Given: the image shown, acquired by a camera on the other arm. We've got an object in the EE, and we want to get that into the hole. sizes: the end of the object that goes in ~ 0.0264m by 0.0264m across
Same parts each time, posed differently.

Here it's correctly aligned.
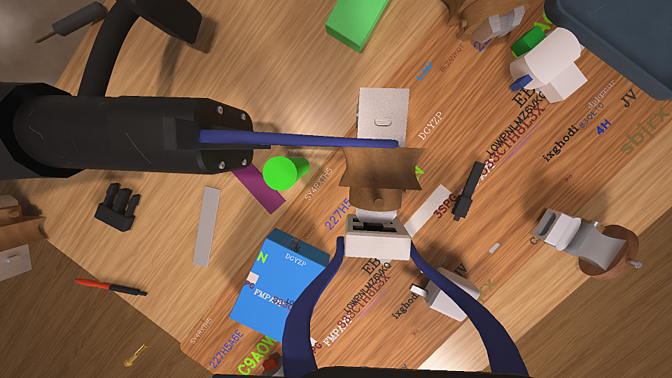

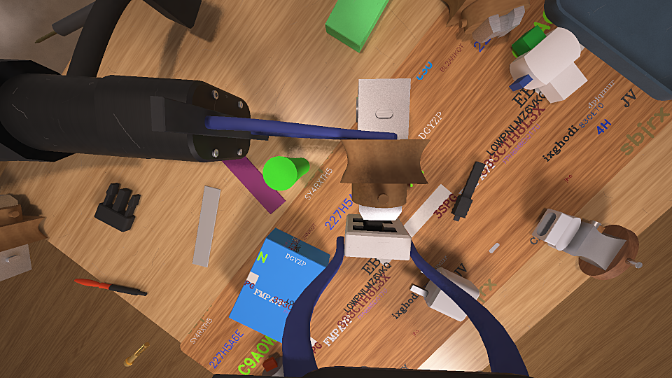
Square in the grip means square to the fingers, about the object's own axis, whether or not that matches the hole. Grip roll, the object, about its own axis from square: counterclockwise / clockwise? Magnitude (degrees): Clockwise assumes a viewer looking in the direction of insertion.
0.0°

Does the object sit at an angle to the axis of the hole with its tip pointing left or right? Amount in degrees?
right, 2.1°
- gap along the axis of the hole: 8 mm

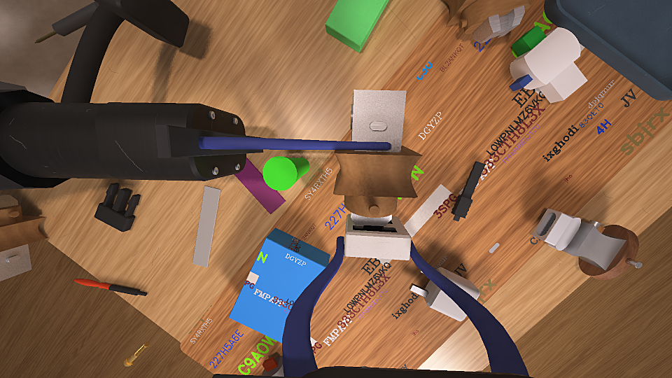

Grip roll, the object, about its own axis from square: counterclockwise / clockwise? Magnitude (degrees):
clockwise, 1.2°

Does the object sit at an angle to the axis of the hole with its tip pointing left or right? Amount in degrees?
left, 0.2°
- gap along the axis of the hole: 3 mm

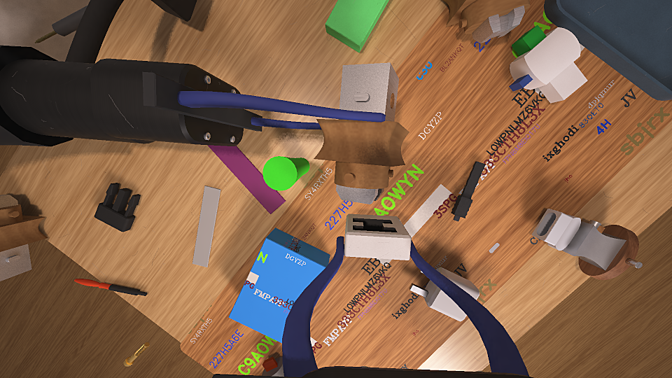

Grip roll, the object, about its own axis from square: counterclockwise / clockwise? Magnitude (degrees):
clockwise, 19.2°

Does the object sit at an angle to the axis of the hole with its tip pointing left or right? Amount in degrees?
left, 2.4°
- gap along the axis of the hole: 18 mm

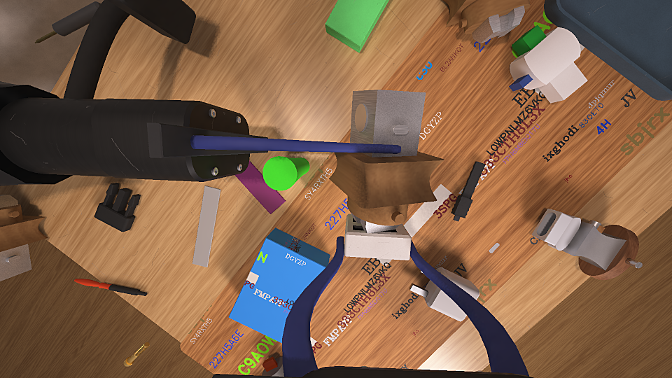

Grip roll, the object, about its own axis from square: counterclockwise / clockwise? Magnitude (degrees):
counterclockwise, 23.8°

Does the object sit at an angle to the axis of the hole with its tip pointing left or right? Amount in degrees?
left, 1.7°
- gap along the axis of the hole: 2 mm

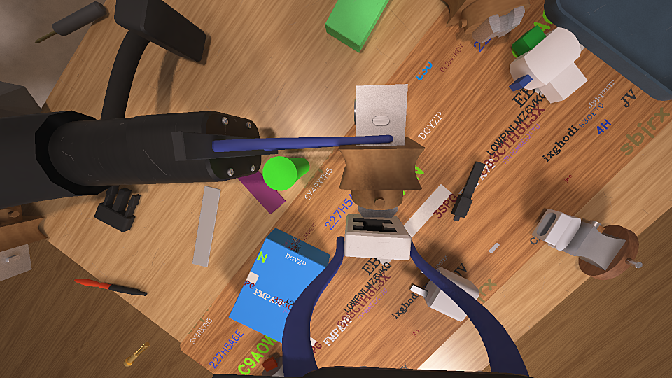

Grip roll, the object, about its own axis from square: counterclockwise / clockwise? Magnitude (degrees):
counterclockwise, 1.6°

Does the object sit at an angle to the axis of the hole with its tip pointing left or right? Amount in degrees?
right, 2.1°
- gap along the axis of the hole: 8 mm

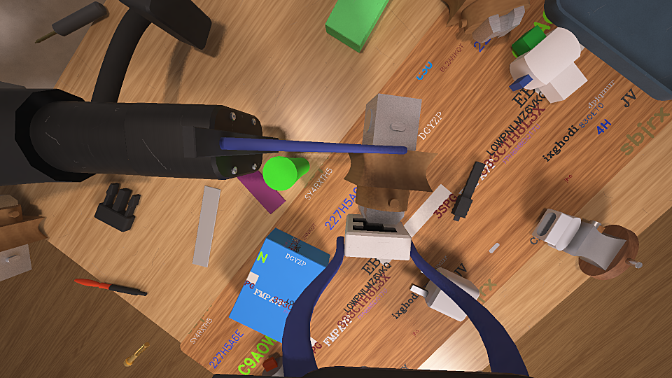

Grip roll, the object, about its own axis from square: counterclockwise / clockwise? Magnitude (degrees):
counterclockwise, 10.7°

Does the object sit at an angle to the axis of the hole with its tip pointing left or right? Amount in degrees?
left, 2.6°
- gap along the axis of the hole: 2 mm

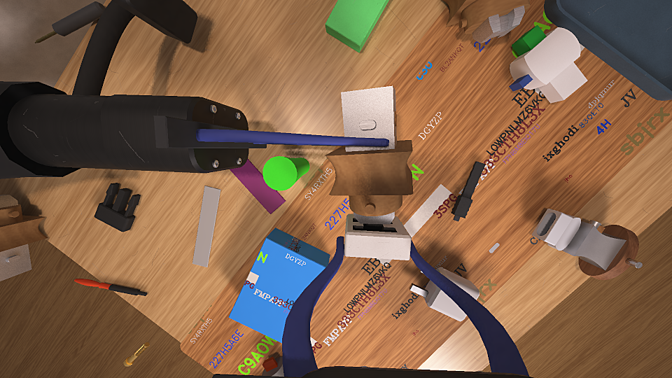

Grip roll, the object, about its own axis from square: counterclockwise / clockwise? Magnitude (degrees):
clockwise, 12.3°

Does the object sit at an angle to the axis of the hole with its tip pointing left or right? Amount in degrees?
right, 6.2°
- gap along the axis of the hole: 5 mm
